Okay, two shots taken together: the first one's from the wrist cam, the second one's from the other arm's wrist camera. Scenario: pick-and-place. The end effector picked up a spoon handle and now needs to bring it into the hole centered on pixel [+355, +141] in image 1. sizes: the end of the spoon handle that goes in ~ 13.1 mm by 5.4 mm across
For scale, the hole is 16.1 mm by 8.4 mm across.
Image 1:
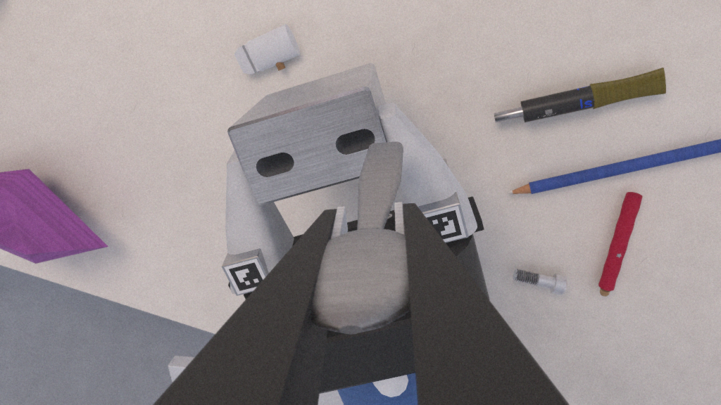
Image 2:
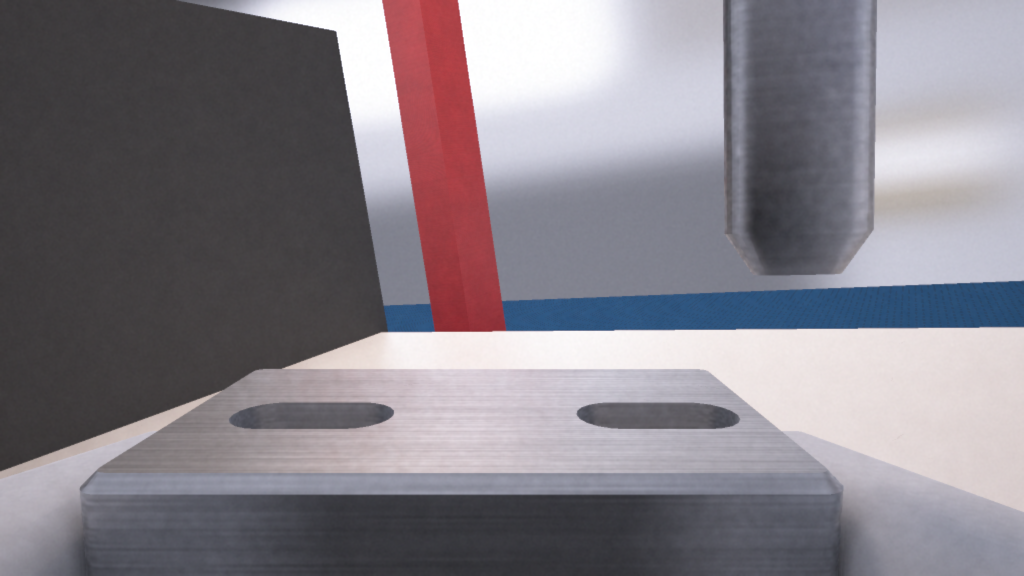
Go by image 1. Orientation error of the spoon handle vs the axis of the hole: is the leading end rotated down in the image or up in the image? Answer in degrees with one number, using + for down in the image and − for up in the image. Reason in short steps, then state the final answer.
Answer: Leading end at (386, 146)
50 mm back along its center line: (378, 189)
If it were straight, that would be at (385, 193)
The difference has a component of 3.6 px up in the image
At about 3.24 px/mm, that's 3.6 / 3.24 = 1.1 mm
Its back end leans asin(1.1 / 50) = 1° that way, so its leading end points down in the image
=> 1
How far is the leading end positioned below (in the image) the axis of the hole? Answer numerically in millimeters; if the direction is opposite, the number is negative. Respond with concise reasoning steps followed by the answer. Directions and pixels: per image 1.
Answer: Leading end at (386, 146), hole at (355, 141)
Gap along the axis ≈ 14.4 mm
Pushed straight in, it lands at (386, 137)
Its miss has a component of 5.2 px up in the image
Scale that way ≈ 2.43 px/mm
Offset = 5.2 / 2.43 = 2.1 mm
=> -2.1
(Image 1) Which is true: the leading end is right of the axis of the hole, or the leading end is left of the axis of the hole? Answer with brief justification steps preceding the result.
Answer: Leading end at (386, 146), hole at (355, 141)
Gap along the axis ≈ 14.4 mm
Pushed straight in, it lands at (386, 137)
Its miss has a component of 31.2 px right
Scale that way ≈ 2.5 px/mm
Offset = 31.2 / 2.5 = 12.5 mm
=> right
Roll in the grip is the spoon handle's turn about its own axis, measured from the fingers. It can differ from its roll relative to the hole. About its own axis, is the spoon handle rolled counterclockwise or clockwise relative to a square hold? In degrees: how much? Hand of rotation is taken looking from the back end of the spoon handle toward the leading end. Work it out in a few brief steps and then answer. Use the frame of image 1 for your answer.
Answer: Across its leading end, its midline runs from (375, 147) to (396, 146)
Square in the fingers, that would run from (376, 147) to (396, 146)
So it's rolled about 0°
=> 0°
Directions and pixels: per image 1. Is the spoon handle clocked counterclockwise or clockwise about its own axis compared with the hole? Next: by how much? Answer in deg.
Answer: clockwise, 11°
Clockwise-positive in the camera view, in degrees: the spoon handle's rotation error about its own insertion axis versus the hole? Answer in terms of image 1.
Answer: 11°
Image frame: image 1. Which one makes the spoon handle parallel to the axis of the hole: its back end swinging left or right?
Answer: right
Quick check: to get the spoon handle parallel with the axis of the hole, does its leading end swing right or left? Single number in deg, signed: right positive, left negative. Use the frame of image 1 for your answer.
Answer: -2
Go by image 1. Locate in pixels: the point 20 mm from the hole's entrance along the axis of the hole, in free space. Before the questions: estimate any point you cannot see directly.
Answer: (352, 156)
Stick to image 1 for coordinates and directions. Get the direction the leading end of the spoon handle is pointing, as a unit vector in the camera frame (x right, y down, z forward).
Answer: [0.09, -0.34, 0.94]
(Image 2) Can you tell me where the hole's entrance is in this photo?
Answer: (657, 414)
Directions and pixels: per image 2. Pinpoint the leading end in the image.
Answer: (796, 273)
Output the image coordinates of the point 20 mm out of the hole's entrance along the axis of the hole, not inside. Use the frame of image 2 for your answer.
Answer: (662, 214)
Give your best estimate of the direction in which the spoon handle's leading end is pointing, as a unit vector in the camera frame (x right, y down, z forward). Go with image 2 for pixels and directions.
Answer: [0.04, 1.00, 0.09]
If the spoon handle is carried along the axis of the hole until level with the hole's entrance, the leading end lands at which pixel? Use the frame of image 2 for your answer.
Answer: (788, 420)
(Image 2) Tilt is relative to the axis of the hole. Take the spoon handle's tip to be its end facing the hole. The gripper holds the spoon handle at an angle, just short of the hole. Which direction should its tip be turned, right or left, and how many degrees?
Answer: Left, 3 degrees
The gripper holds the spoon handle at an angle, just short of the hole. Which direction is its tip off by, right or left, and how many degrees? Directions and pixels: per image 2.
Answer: Right, 3 degrees
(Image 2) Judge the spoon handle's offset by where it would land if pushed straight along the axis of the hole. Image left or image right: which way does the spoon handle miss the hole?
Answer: Image right
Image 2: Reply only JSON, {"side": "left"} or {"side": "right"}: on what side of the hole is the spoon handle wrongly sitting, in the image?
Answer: {"side": "right"}
